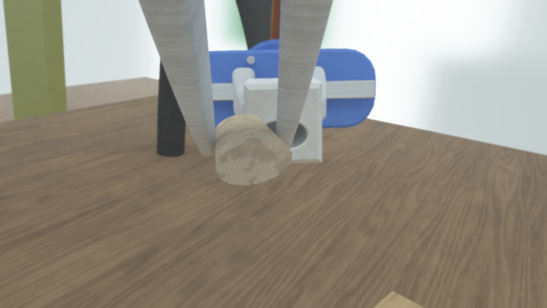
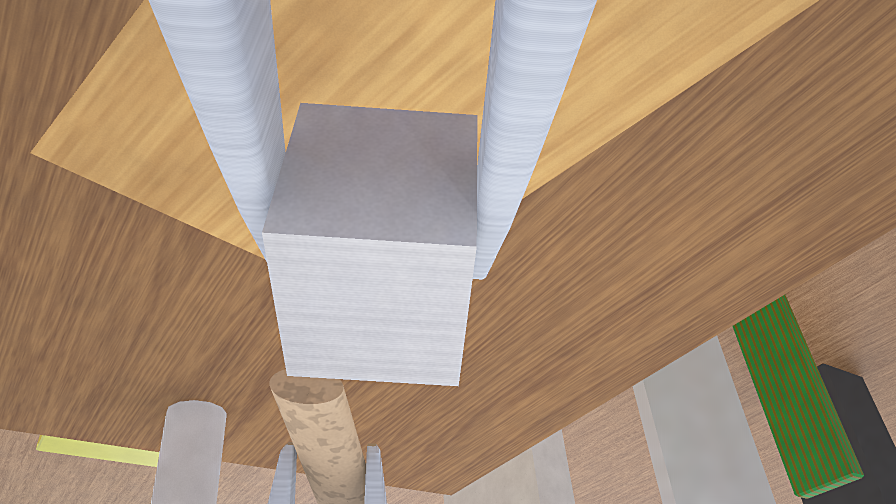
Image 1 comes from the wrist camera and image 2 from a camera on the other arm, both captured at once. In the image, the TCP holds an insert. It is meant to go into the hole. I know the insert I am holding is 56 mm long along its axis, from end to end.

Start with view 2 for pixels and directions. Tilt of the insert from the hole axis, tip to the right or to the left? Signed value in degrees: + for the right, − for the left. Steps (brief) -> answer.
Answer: Tip at (306, 385)
30 mm back along its center line: (332, 460)
If it were straight, that would be at (316, 455)
The difference has a component of 15.8 px to the right
At about 4.32 px/mm, that's 15.8 / 4.32 = 3.7 mm
Its rear end leans asin(3.7 / 30) = 7° that way, so its tip points to the left
So: -7
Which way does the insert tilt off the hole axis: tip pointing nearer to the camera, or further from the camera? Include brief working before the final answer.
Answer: Tip at (306, 385)
30 mm back along its center line: (332, 460)
If it were straight, that would be at (316, 455)
The difference has a component of 7.4 px nearer to the camera
At about 3.89 px/mm, that's 7.4 / 3.89 = 1.9 mm
Its rear end leans asin(1.9 / 30) = 4° that way, so its tip points further from the camera
So: Further
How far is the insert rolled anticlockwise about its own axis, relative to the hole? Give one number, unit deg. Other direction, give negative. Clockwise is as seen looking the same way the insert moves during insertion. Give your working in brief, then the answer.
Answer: Across its tip, its midline runs from (270, 379) to (342, 391)
Matched to the hole, that would run from (268, 385) to (344, 384)
So it's rolled about 12° anticlockwise
So: 12
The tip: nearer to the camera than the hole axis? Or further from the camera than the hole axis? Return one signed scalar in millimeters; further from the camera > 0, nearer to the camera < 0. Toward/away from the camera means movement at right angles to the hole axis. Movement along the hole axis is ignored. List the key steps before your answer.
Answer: Tip at (306, 385), hole at (382, 301)
Gap along the axis ≈ 20.6 mm
Pushed straight in, it lands at (297, 323)
Its miss has a component of 14.3 px nearer to the camera
Scale that way ≈ 4.13 px/mm
Offset = 14.3 / 4.13 = 3.5 mm
So: -3.5
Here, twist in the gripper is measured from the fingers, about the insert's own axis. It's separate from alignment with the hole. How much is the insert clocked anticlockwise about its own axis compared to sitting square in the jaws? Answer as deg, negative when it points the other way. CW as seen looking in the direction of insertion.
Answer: 15
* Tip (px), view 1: (238, 128)
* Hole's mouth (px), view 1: (283, 135)
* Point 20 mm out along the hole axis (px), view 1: (284, 146)
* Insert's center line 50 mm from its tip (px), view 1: (251, 157)
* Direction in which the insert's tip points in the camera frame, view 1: [-0.13, -0.18, 0.97]
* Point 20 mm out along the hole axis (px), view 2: (382, 362)
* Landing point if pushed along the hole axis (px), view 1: (242, 119)
